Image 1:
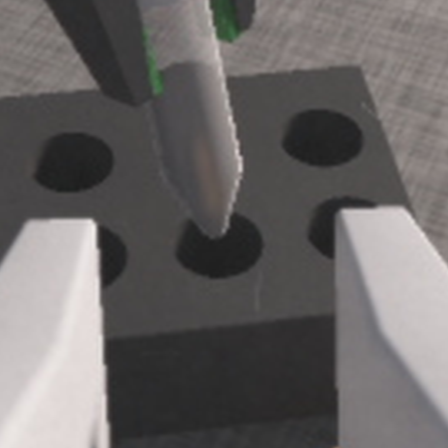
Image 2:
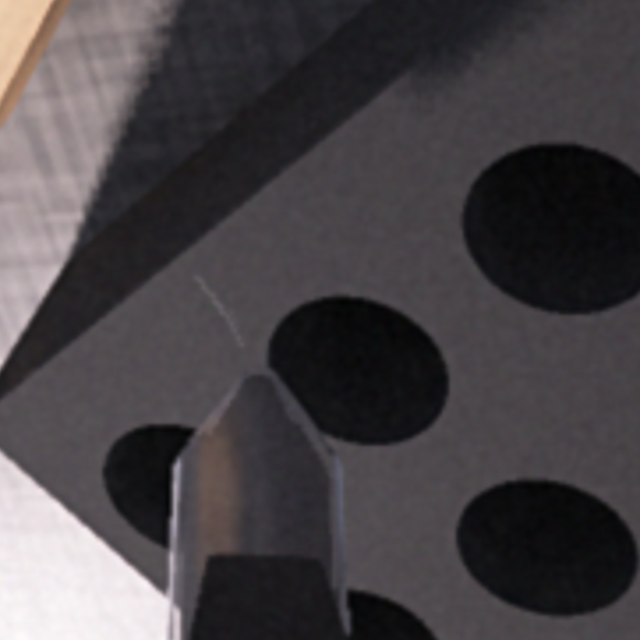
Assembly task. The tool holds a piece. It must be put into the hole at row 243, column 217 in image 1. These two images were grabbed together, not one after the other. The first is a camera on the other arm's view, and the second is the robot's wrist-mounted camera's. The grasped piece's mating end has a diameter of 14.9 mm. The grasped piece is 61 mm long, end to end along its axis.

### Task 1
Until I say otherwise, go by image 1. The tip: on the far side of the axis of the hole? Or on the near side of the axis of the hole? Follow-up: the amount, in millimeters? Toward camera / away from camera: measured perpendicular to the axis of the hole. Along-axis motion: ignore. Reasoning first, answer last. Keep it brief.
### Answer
Image 1: tip at (215, 232), hole at (217, 243)
Image 2: tip at (258, 381), hole at (356, 372)
Let g be the gap along the axis, d the offset away from image 1's camera, and s the offset to the right in image 1
s ≈ -0.5 mm
In image 1 it looks 2.0 mm out along the axis: 0.67 g + 0.74 d = 2.0
In image 2 it looks -8.1 mm across the axis (right is positive): 0.8 d - 0.6 s = -8.1
Solving: g = 14.6 mm, d = -10.5 mm
So: near side, 10.5 mm

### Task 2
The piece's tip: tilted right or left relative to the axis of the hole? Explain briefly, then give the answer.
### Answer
Tip at (215, 232)
30 mm back along its center line: (185, 98)
If it were straight, that would be at (217, 116)
The difference has a component of 32.9 px left
At about 5.62 px/mm, that's 32.9 / 5.62 = 5.9 mm
Its back end leans asin(5.9 / 30) = 11° that way, so its tip points right
So: right

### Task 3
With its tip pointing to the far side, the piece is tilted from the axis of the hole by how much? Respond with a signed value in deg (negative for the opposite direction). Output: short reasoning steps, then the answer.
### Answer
If it were straight, the piece would be seen about 43° from end-on
It's seen about 55° from end-on
Its back end leans 55 - 43 = 12° to the far side, so its tip points to the near side
So: -12

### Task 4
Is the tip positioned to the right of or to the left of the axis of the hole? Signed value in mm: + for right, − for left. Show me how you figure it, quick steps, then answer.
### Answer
Tip at (215, 232), hole at (217, 243)
Gap along the axis ≈ 14.5 mm
Pushed straight in, it lands at (214, 282)
Its miss has a component of 2.3 px left
Scale that way ≈ 5.0 px/mm
Offset = 2.3 / 5.0 = 0.5 mm
So: -0.5
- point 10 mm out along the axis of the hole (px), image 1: (218, 209)
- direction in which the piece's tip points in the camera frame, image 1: [0.18, 0.86, 0.47]
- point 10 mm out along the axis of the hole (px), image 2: (331, 433)
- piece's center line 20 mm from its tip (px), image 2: (257, 531)
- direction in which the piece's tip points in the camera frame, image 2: [0.07, -0.66, 0.75]
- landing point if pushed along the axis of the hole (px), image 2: (299, 293)
